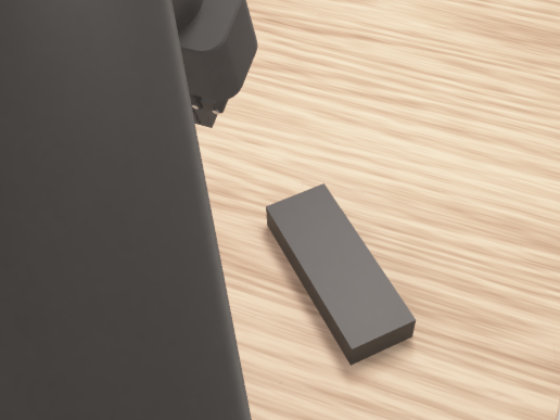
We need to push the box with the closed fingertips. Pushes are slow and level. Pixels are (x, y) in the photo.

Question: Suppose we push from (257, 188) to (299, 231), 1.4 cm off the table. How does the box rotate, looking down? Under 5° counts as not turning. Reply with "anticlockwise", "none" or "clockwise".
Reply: none
